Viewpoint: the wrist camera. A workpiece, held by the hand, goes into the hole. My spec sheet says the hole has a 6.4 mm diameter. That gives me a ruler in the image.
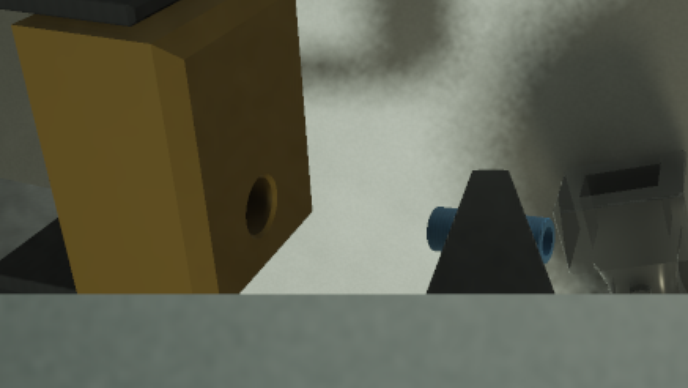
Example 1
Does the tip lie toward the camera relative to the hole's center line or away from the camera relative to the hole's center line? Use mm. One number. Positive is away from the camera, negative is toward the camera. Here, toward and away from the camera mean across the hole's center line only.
29.1
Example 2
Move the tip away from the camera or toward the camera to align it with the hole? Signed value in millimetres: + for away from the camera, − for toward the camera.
-29.1
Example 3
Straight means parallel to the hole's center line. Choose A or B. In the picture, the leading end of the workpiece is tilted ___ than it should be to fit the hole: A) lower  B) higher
A
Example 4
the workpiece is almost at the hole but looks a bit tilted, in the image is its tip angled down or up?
its tip is angled down.
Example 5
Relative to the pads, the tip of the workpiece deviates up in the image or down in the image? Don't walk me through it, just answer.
down
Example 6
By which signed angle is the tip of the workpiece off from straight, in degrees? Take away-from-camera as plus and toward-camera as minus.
+10.5°
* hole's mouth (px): [262, 206]
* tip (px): [436, 228]
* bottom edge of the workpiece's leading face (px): [434, 251]
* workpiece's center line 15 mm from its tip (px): [538, 240]
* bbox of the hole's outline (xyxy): [247, 177, 275, 235]
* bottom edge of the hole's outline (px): [257, 235]
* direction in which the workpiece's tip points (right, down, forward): [-0.92, -0.11, 0.38]
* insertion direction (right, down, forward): [-0.96, -0.17, 0.21]
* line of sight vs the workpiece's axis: 64.1°
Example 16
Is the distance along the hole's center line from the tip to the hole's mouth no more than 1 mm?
no
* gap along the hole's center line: 12.0 mm
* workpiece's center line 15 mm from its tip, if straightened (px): [543, 247]
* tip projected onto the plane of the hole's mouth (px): [355, 214]
